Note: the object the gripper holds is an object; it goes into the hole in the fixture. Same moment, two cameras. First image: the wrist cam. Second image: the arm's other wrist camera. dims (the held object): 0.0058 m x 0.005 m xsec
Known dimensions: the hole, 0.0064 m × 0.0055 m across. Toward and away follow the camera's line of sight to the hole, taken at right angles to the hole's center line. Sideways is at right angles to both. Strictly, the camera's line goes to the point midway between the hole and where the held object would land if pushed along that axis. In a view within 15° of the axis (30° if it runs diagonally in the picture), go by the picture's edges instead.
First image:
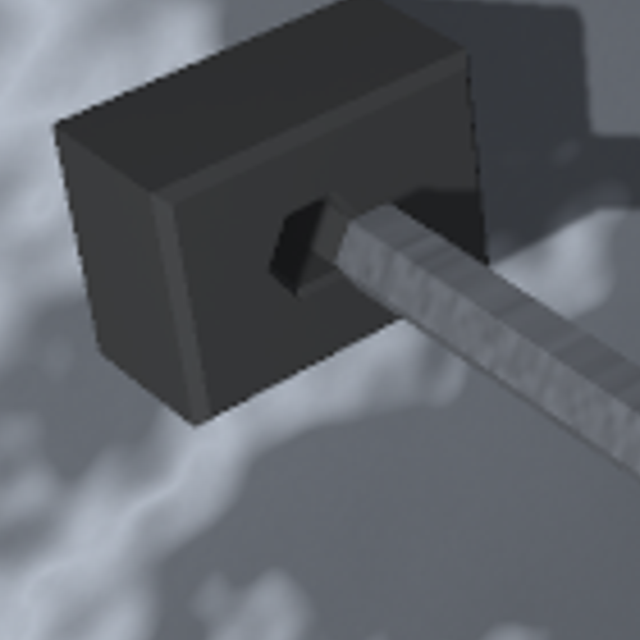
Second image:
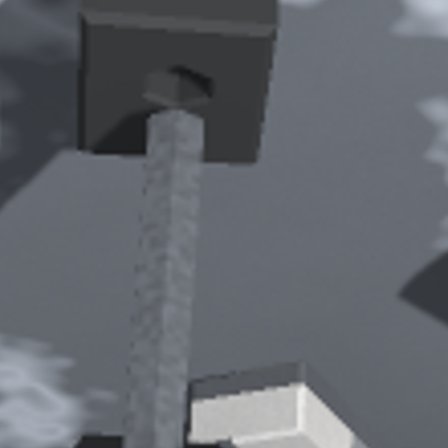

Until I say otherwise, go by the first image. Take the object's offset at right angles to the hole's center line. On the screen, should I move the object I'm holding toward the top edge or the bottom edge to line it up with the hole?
bottom

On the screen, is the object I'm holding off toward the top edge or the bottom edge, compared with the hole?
top

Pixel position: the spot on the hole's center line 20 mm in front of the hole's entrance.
(520, 383)

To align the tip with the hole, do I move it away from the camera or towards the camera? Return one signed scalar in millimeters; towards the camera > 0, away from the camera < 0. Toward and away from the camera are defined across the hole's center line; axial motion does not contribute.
1

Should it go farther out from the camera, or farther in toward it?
Farther in toward the camera, 1 mm.

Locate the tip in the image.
(369, 243)

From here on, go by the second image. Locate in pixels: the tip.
(176, 123)

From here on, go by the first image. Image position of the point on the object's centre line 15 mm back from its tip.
(521, 345)

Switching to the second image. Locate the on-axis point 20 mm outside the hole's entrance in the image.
(164, 279)

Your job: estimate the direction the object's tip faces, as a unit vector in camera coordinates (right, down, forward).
[0.07, -0.89, 0.45]

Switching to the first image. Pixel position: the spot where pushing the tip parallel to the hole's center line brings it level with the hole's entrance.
(348, 229)

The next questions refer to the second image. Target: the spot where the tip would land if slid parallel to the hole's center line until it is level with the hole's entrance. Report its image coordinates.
(177, 102)

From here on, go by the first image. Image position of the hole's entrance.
(317, 245)

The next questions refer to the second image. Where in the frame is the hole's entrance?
(178, 88)

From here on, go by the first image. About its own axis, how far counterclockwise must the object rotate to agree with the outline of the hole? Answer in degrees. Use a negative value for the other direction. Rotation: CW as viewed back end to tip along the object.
1.3

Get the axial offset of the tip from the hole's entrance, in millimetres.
2
